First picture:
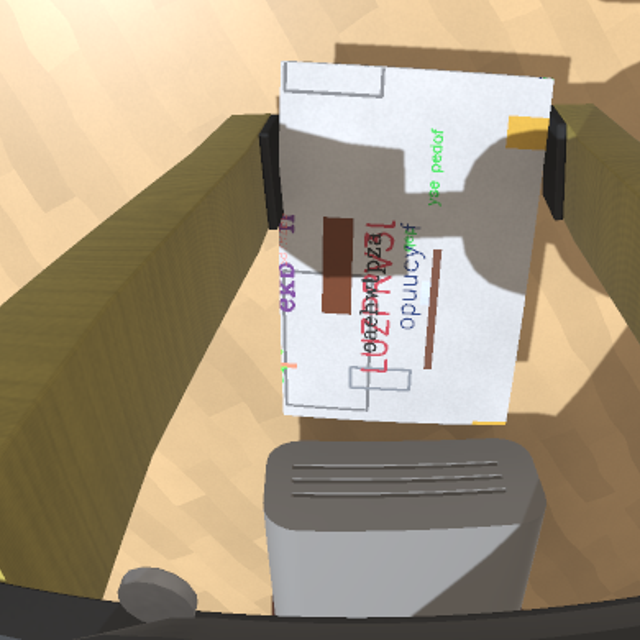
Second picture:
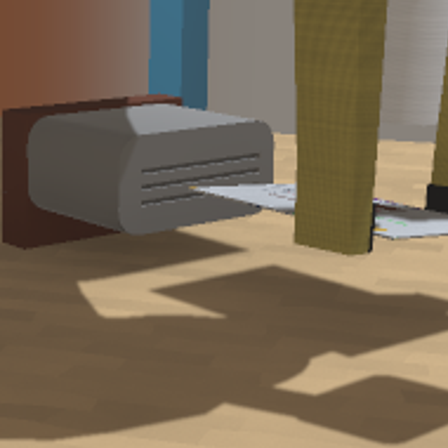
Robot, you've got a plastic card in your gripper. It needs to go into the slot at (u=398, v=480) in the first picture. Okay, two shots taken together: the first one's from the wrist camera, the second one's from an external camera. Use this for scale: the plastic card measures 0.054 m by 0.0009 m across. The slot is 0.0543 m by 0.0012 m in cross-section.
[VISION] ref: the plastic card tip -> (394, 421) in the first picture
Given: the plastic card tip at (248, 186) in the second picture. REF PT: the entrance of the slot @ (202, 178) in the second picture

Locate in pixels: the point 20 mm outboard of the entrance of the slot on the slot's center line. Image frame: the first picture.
(402, 422)

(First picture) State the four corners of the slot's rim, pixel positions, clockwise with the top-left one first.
(297, 478), (496, 475), (497, 478), (297, 482)

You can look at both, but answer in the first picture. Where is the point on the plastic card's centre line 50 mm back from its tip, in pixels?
(406, 236)

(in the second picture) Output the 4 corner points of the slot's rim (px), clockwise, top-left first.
(144, 185), (256, 168), (256, 172), (144, 189)

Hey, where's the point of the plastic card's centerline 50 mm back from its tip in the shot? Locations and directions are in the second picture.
(360, 212)

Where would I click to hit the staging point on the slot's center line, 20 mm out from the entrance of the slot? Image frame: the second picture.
(242, 188)

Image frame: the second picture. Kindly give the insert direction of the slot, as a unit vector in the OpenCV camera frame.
[-0.63, -0.17, 0.76]

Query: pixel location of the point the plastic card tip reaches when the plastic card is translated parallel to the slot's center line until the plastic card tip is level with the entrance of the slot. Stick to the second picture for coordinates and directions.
(206, 176)

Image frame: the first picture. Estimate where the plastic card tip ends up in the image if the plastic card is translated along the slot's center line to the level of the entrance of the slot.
(391, 481)

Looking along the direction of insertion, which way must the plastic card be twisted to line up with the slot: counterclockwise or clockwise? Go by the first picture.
counterclockwise

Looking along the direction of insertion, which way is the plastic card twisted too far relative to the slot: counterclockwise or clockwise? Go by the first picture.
clockwise

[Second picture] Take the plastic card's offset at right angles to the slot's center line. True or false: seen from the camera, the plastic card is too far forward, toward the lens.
False

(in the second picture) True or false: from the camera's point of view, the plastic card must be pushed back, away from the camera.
False
